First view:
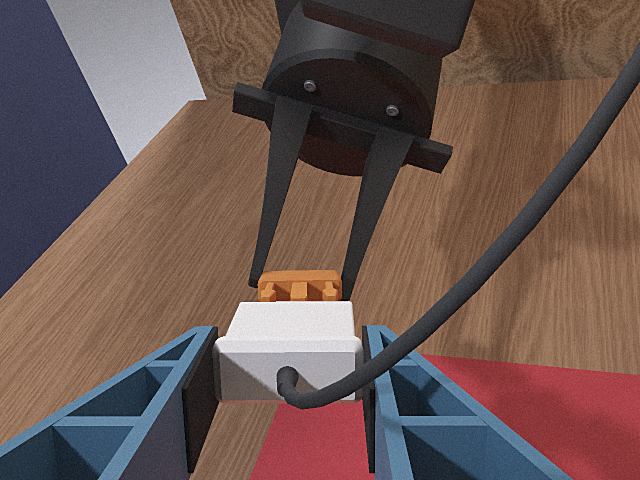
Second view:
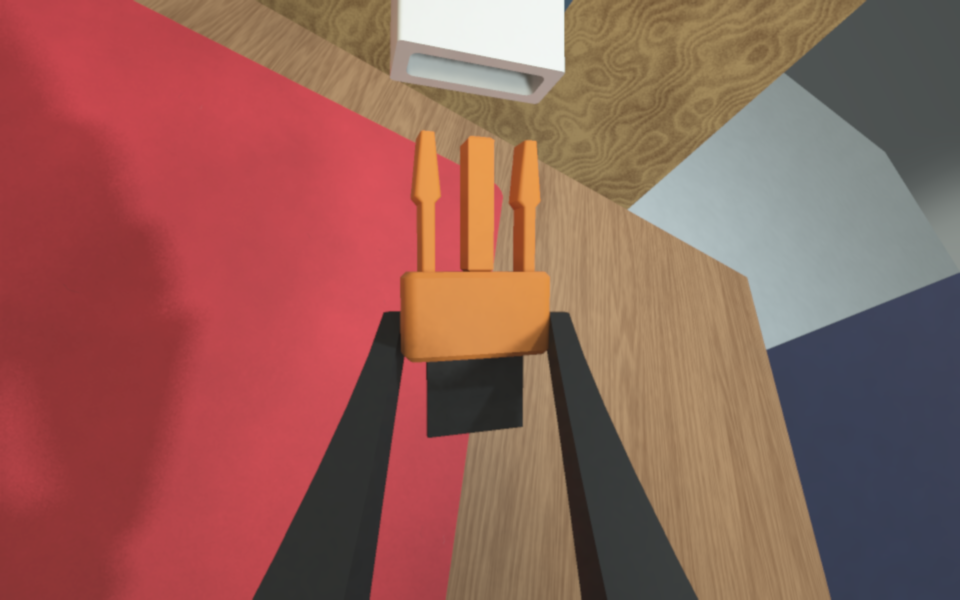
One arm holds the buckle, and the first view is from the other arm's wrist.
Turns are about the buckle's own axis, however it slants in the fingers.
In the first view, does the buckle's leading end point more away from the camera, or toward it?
toward
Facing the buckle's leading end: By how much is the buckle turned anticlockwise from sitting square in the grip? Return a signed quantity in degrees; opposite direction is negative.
17
